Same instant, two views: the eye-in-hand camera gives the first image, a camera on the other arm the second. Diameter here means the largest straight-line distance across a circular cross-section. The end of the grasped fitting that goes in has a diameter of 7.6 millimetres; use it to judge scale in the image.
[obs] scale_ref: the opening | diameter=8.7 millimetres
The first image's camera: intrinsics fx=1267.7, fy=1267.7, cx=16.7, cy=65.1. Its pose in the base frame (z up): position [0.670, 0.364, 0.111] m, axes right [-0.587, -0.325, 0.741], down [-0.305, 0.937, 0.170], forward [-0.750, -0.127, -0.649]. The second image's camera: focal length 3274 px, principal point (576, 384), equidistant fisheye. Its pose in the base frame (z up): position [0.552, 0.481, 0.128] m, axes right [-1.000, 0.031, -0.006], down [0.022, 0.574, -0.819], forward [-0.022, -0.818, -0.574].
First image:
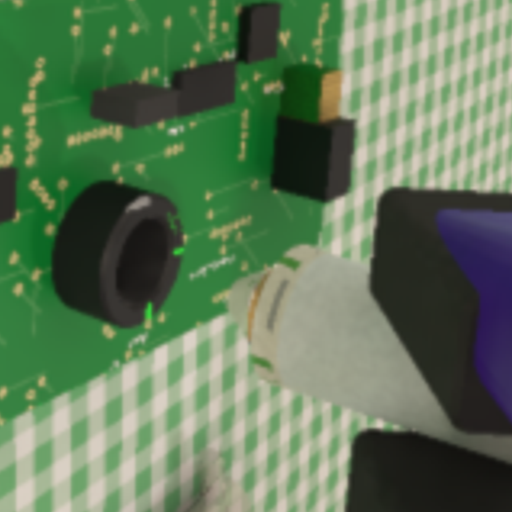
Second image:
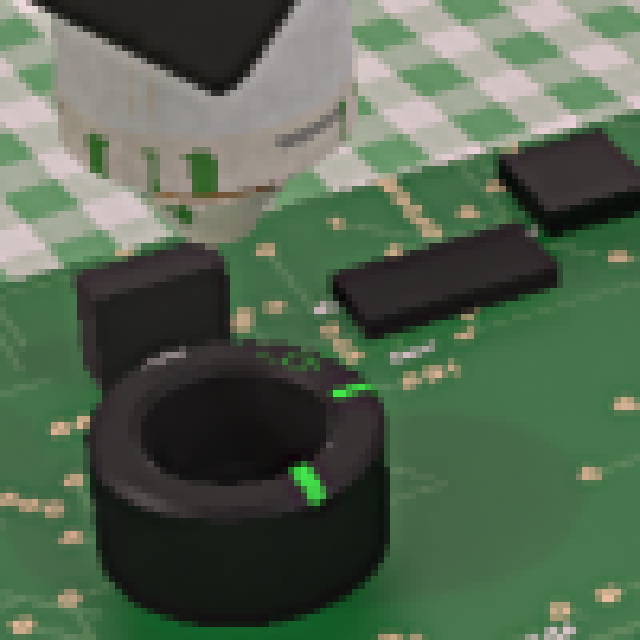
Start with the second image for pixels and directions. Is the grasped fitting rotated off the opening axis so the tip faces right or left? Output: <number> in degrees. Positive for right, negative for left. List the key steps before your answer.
Tip at (215, 224)
10 mm back along its center line: (201, 18)
If it were straight, that would be at (199, 18)
The difference has a component of 1.4 px right
At about 24.27 px/mm, that's 1.4 / 24.27 = 0.1 mm
Its tail end leans asin(0.1 / 10) = 1° that way, so its tip points left
Final answer: -1
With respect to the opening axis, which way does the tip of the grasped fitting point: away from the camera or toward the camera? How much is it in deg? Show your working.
Tip at (215, 224)
10 mm back along its center line: (201, 18)
If it were straight, that would be at (199, 18)
The difference has a component of 0.2 px away from the camera
At about 11.53 px/mm, that's 0.2 / 11.53 = 0.0 mm
Its tail end leans asin(0.0 / 10) = 0° that way
Final answer: 0°
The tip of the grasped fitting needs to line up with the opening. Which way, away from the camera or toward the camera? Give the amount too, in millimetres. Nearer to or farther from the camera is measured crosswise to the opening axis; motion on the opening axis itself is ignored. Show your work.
The second image: tip at (215, 224), opening at (234, 421)
The first image: tip at (237, 296), opening at (145, 262)
Let g be the gap along the axis, d the offset away from the second image's camera, and s the offset to the right in the second image
s ≈ -0.2 mm
In the second image it looks 8.5 mm out along the axis: 0.81 g + 0.58 d = 8.5
In the first image it looks 0.3 mm across the axis (down is positive): -1.0 d - 0.09 s = 0.3
Solving: g = 10.7 mm, d = -0.3 mm
Final answer: 0.3 mm away
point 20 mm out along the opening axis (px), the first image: (330, 324)
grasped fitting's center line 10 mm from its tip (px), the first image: (335, 329)
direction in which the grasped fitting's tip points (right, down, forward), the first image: [-0.75, -0.17, 0.64]
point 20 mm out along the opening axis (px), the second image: (204, 27)
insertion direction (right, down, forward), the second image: [0.01, 0.82, 0.57]
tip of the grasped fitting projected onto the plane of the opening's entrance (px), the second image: (231, 425)
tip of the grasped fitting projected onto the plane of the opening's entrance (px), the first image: (144, 265)
